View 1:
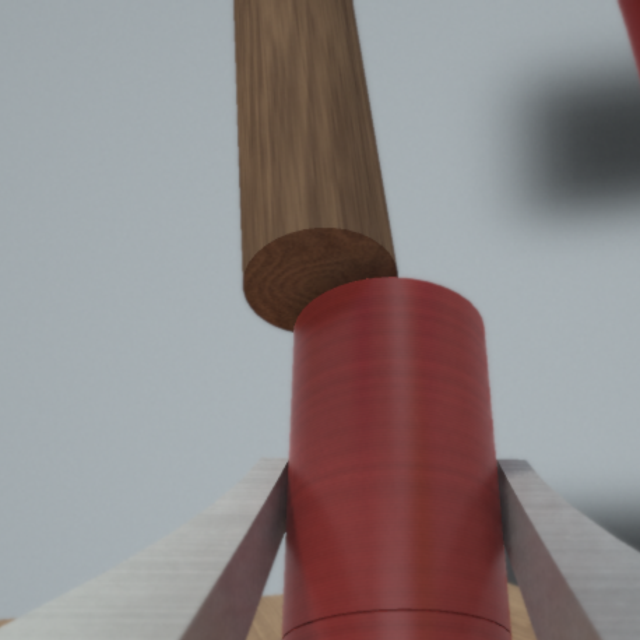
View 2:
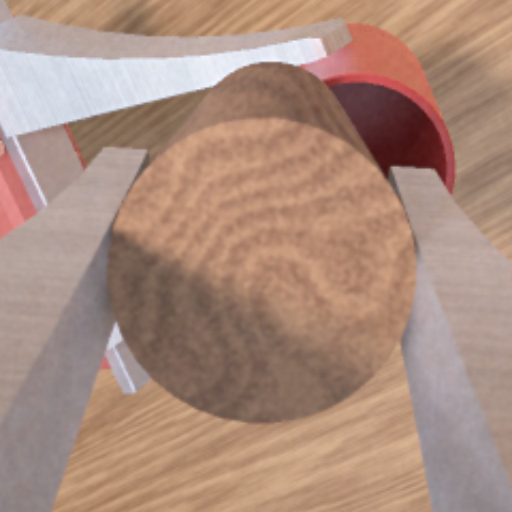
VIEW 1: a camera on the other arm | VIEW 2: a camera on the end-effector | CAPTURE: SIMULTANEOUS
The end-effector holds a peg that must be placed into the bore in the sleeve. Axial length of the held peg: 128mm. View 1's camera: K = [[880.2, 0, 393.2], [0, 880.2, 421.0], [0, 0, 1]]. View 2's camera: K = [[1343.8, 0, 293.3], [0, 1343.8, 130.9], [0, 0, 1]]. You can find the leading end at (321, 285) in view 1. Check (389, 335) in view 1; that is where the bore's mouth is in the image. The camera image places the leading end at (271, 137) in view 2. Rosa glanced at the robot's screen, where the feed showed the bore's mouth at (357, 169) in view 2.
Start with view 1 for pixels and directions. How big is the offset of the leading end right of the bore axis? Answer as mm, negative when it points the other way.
-12.9
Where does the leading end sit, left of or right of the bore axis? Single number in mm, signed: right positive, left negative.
-12.9
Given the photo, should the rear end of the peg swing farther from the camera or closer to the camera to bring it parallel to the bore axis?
Closer
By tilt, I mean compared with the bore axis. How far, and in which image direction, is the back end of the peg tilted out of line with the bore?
5° to the left
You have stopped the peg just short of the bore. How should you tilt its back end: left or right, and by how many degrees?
Right, 5°
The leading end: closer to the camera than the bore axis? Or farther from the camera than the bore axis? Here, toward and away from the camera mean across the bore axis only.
Closer
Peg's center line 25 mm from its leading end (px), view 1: (312, 192)
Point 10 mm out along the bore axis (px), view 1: (388, 294)
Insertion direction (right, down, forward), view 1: [0.02, 0.87, -0.49]
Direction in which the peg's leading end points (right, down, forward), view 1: [0.12, 0.83, -0.55]
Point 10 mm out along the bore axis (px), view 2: (358, 182)
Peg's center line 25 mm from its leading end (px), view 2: (270, 152)
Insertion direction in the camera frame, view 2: [0.02, -0.21, 0.98]
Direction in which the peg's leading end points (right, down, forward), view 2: [-0.01, -0.09, 1.00]
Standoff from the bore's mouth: 2.8 mm
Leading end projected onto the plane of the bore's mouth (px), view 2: (271, 134)
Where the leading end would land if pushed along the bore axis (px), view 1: (321, 297)
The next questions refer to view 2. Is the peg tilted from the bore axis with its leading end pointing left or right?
Left
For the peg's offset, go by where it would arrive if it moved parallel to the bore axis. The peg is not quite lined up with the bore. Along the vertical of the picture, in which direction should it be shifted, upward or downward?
Downward
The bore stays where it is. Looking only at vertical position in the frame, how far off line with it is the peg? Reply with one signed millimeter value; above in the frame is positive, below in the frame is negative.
+6.8 mm
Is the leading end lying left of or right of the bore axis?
Left
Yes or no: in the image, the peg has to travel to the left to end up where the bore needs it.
No
